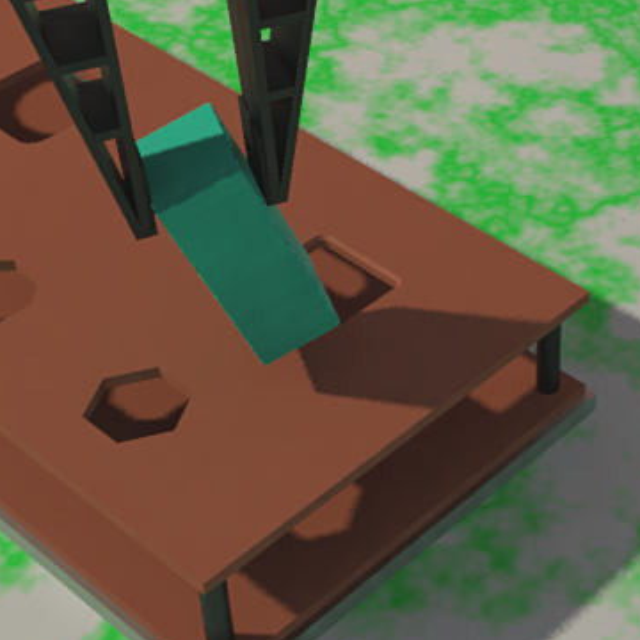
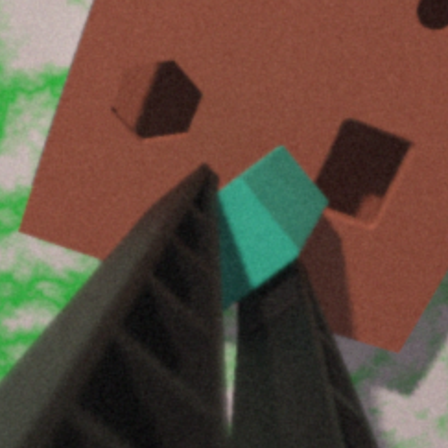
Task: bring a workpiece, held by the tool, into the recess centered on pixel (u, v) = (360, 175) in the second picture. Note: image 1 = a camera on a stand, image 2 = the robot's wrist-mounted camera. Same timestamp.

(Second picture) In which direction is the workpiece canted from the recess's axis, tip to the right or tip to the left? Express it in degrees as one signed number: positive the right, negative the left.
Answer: 10
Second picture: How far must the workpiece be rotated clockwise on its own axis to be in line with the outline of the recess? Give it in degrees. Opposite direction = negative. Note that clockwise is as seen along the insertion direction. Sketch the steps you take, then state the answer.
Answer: Across its tip, its midline runs from (244, 173) to (291, 232)
Matched to the recess, that would run from (234, 187) to (302, 219)
So it's rolled about 27° clockwise
Answer: -27
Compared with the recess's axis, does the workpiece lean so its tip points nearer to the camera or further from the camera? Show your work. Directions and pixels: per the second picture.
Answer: Tip at (267, 203)
30 mm back along its center line: (237, 235)
If it were straight, that would be at (280, 277)
The difference has a component of 46.4 px nearer to the camera
At about 4.89 px/mm, that's 46.4 / 4.89 = 9.5 mm
Its tail end leans asin(9.5 / 30) = 18° that way, so its tip points further from the camera
Answer: further
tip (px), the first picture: (287, 309)
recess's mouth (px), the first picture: (330, 277)
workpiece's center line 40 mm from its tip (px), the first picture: (190, 166)
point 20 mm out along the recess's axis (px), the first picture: (324, 197)
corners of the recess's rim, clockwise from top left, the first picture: (260, 274), (323, 234), (400, 281), (337, 323)
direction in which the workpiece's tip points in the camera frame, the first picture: [0.31, 0.65, 0.70]
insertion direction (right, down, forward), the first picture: [-0.01, 0.79, 0.61]
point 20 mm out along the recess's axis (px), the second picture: (377, 216)
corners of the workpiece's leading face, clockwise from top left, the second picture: (207, 203), (282, 143), (329, 202), (254, 261)
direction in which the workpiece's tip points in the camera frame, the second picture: [0.24, -0.15, 0.96]
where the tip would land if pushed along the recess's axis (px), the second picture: (264, 184)
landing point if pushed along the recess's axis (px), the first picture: (290, 348)
